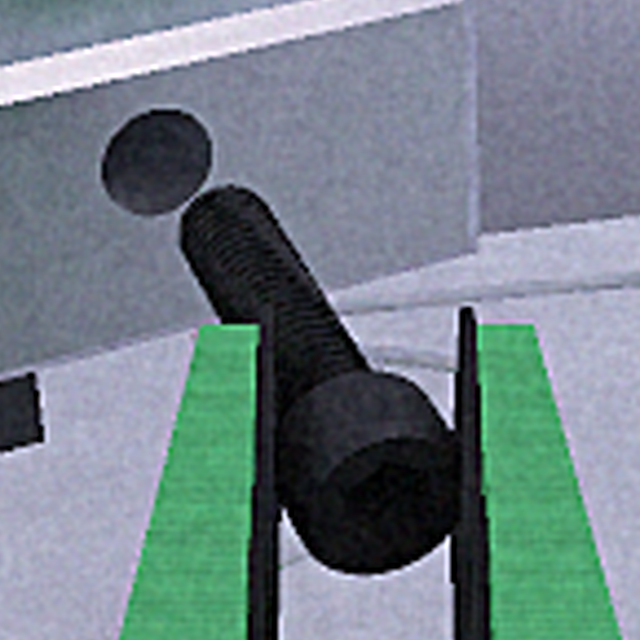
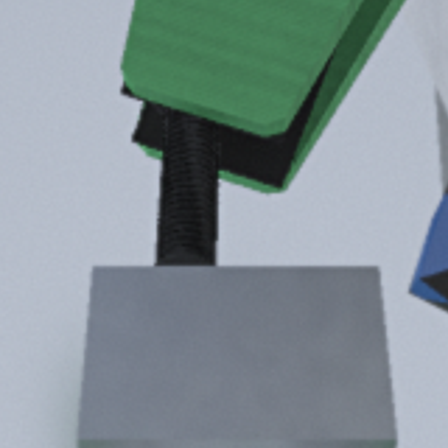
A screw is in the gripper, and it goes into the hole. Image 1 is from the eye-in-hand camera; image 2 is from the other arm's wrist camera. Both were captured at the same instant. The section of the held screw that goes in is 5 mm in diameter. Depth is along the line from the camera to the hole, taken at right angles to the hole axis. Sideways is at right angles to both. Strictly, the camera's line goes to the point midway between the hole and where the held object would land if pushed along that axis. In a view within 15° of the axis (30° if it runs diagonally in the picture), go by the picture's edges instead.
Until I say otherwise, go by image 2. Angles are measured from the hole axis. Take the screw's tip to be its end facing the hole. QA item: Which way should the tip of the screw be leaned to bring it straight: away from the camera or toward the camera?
The tip should be leaned 6° toward the camera.
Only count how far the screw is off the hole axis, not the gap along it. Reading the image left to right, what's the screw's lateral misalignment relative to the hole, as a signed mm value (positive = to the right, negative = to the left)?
-1.3 mm
